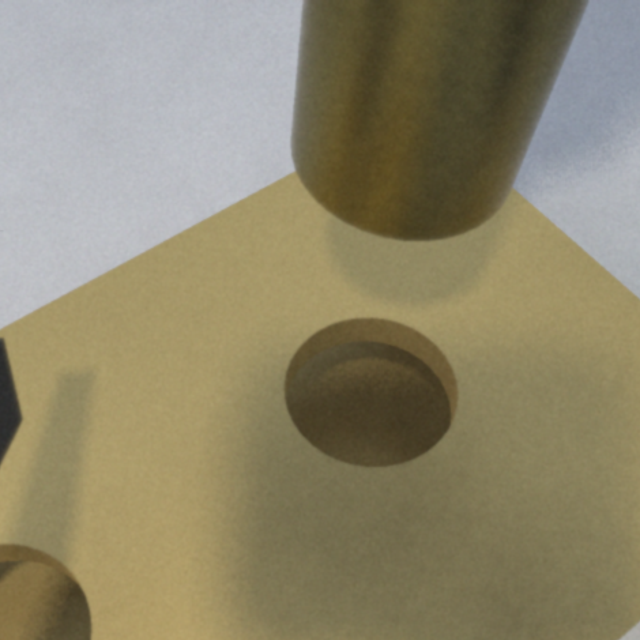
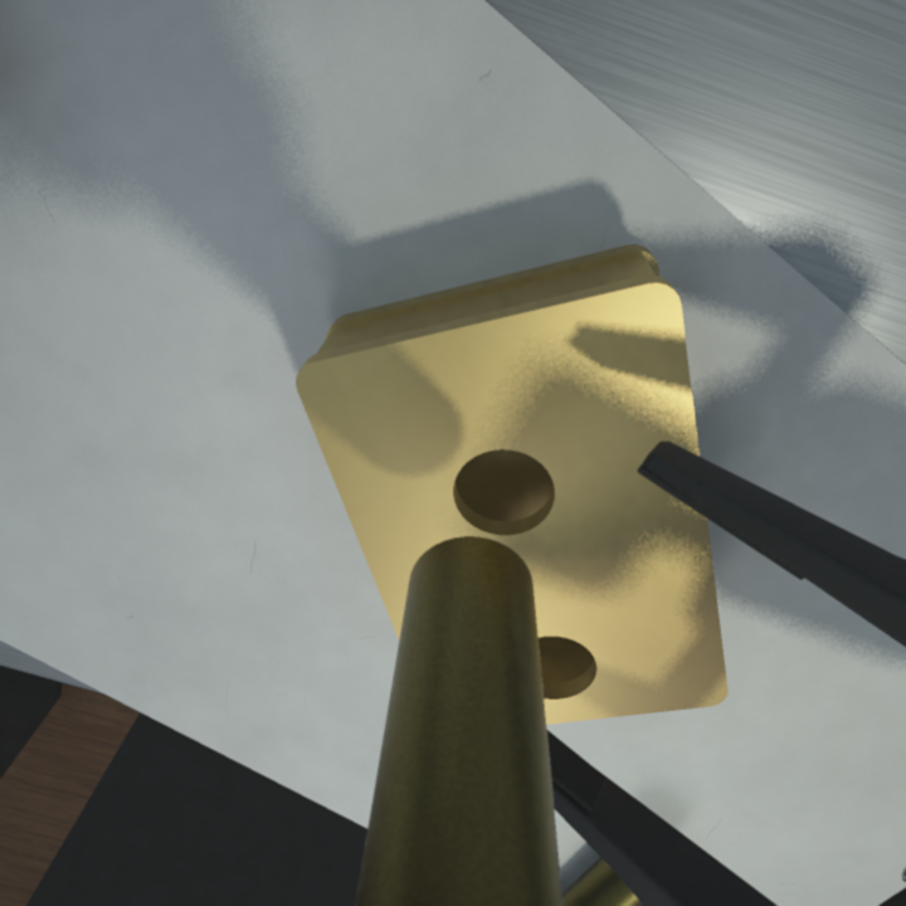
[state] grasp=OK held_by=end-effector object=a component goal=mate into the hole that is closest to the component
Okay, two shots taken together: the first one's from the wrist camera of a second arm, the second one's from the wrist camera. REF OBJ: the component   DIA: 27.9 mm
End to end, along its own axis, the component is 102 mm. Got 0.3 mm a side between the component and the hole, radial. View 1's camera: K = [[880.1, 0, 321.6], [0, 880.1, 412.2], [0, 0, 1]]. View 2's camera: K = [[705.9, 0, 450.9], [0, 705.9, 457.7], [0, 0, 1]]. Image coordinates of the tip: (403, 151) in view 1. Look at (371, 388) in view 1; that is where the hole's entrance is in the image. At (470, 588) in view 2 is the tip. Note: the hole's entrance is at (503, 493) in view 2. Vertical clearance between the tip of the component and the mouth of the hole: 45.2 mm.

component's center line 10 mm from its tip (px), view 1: (419, 87)
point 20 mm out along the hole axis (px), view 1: (381, 317)
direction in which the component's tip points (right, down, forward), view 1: [-0.10, 0.47, 0.88]
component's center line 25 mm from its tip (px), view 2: (467, 668)
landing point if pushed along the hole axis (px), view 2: (481, 483)
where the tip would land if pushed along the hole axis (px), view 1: (374, 353)

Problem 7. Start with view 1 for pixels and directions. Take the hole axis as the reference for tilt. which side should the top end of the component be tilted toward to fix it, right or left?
left

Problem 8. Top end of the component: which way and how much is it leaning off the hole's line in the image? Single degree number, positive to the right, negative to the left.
4°

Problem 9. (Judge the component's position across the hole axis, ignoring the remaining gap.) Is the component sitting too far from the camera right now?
Yes

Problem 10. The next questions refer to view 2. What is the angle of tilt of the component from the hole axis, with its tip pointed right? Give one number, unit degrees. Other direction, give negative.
-2

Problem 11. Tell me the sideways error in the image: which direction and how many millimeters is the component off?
Left, 6.3 mm

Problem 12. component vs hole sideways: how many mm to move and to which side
6.3 mm, right
